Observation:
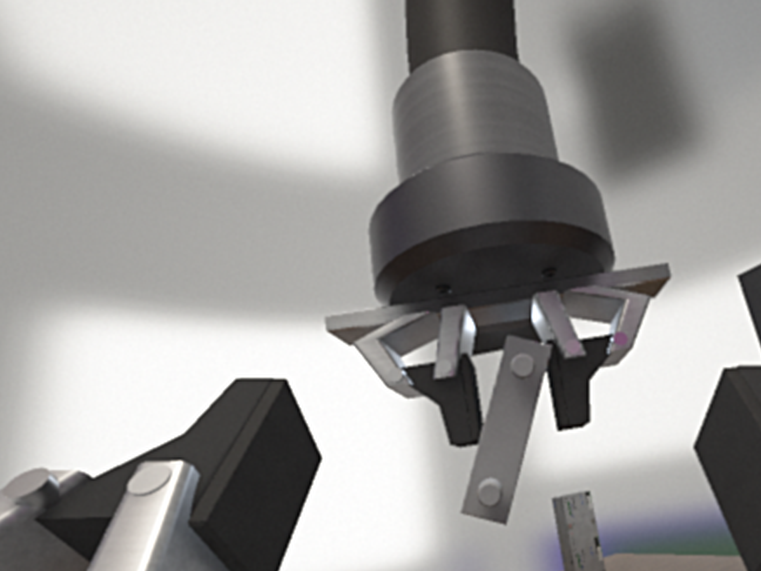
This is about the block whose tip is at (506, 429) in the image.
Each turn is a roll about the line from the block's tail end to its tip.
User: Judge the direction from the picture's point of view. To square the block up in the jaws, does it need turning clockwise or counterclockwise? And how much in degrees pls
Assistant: Counterclockwise, 24 deg
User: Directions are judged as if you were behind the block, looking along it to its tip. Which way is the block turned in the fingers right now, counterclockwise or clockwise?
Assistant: Counterclockwise
